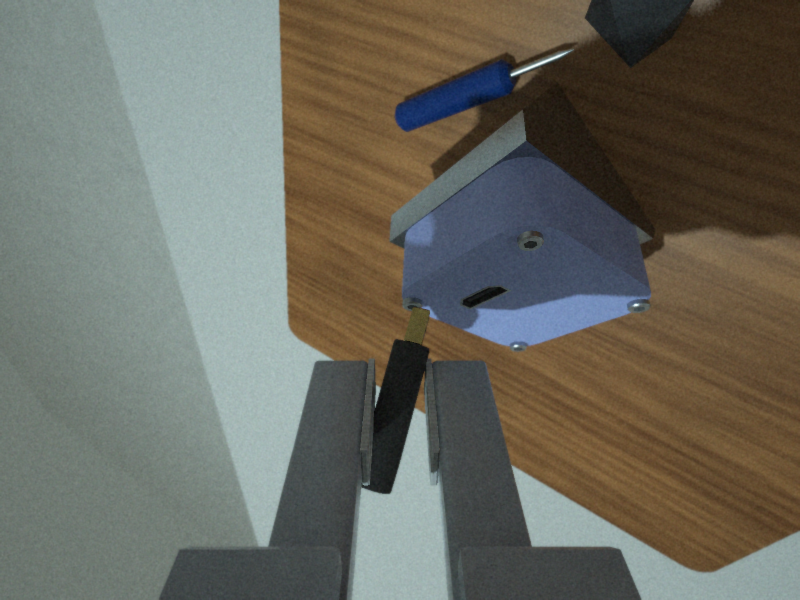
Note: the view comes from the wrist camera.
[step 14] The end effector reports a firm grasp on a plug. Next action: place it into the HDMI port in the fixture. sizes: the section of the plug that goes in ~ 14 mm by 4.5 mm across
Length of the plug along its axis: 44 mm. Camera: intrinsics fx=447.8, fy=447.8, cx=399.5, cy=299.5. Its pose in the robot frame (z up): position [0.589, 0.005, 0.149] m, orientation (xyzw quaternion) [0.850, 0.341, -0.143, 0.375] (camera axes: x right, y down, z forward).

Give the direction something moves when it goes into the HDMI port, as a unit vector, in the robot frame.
[-0.57, 0.11, -0.82]
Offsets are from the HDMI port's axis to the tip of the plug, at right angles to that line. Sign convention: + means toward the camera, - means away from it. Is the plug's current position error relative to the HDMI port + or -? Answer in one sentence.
The error is +.
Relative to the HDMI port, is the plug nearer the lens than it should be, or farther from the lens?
Nearer
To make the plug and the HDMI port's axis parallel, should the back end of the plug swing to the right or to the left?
Right
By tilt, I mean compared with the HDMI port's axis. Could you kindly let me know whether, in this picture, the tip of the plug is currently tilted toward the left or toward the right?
The tip is tilted toward the right.
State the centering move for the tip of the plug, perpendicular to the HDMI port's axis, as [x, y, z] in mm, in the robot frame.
[16.0, 0.9, -11.0]
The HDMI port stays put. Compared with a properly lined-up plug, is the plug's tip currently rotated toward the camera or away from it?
The tip is rotated 16.7° toward the camera.
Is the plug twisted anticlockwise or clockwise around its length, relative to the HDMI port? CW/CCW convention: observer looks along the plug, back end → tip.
Anticlockwise
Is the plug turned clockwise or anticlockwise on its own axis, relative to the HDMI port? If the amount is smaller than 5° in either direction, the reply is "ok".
Anticlockwise
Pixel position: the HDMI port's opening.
(481,296)
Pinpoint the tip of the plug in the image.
(421,311)
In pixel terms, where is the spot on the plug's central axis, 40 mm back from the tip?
(380,465)
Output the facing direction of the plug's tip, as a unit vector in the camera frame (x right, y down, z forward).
[0.27, -0.95, 0.16]
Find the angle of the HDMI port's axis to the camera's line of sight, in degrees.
61.9°
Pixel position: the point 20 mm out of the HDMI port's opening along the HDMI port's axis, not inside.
(484,362)
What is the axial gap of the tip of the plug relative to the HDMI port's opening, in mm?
10 mm
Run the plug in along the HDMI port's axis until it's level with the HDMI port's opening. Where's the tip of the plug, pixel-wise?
(422,279)
